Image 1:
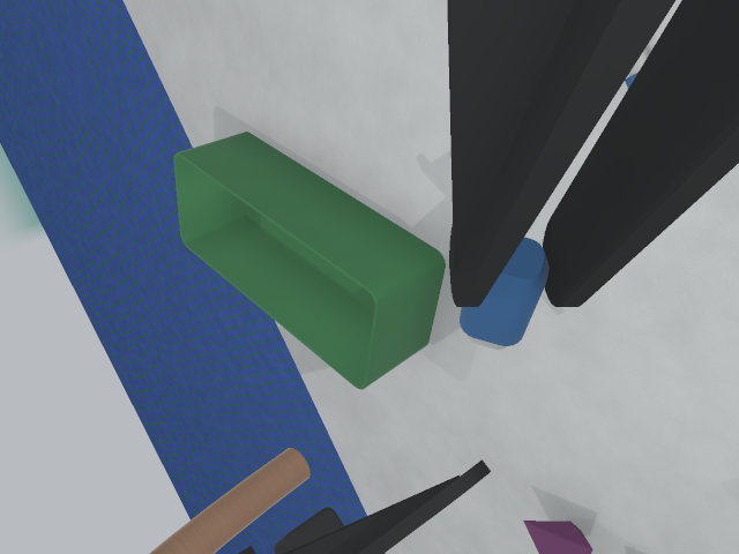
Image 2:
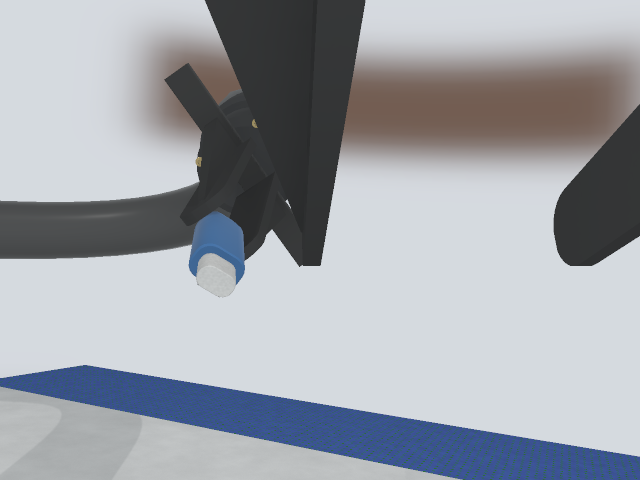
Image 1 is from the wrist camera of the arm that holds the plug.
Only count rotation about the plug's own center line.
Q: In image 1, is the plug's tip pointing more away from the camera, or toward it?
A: away
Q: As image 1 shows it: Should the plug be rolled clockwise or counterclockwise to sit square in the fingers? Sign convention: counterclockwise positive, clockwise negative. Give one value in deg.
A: 20
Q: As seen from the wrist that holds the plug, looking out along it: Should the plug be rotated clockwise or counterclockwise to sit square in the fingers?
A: counterclockwise
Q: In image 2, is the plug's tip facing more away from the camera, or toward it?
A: toward
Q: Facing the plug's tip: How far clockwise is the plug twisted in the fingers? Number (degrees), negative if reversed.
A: -20
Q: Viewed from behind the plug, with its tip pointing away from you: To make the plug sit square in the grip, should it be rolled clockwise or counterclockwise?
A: counterclockwise
